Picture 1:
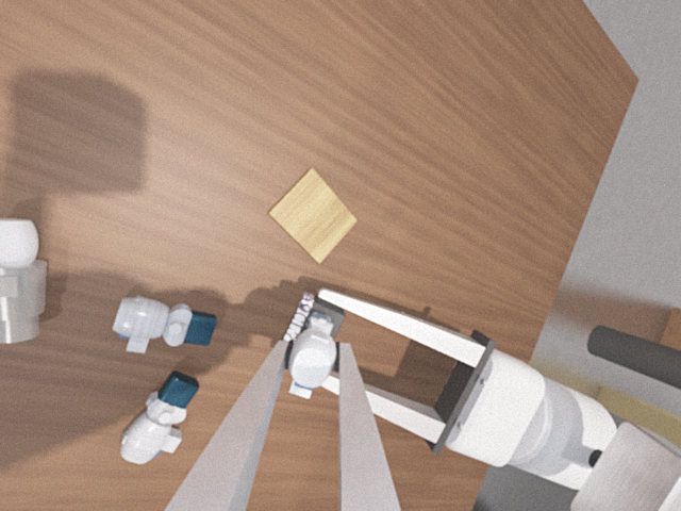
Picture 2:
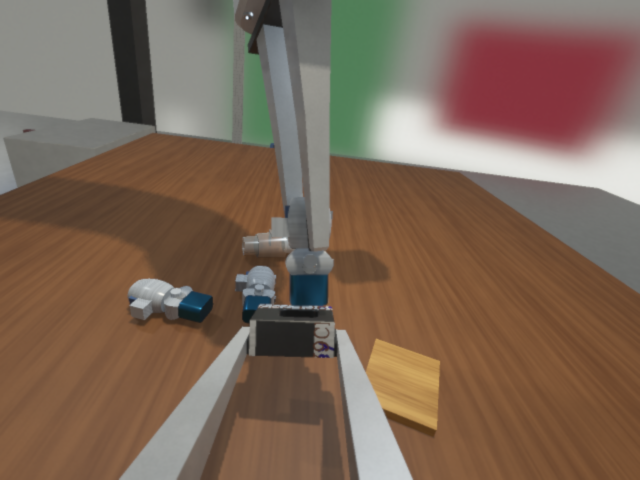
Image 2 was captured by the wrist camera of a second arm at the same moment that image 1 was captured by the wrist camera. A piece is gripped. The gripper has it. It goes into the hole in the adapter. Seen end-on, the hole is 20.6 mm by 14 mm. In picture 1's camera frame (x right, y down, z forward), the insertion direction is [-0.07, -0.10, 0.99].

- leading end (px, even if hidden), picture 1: (316, 328)
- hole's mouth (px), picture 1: (313, 333)
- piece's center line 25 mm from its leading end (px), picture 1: (314, 343)
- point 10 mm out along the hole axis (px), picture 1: (313, 338)
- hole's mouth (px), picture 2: (299, 313)
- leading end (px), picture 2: (308, 303)
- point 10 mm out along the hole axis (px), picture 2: (299, 294)
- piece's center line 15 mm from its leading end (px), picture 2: (308, 275)
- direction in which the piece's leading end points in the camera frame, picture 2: [0.00, 1.00, 0.03]
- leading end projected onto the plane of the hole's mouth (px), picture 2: (308, 313)
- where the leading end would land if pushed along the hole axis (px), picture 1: (316, 326)

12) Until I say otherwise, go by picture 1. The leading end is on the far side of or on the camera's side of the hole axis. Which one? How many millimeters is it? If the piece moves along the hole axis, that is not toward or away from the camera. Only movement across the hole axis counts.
4.6 mm to the camera's side

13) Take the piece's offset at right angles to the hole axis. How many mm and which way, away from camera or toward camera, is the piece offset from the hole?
4.6 mm toward the camera.

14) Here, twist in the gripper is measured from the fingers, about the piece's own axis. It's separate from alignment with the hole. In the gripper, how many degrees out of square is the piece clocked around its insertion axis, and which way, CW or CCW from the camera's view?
17° CW

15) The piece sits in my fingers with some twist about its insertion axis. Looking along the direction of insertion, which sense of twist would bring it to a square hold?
Counterclockwise

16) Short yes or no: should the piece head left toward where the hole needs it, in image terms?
Yes

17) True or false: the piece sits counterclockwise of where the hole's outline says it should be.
True.

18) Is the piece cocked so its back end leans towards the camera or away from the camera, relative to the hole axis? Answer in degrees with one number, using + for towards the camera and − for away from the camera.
-1

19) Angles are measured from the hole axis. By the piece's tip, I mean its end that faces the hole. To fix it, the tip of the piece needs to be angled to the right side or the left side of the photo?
It needs to be angled to the left side.

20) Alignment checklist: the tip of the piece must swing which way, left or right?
left

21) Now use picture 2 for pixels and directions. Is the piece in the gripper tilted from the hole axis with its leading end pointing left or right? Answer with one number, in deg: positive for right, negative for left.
2
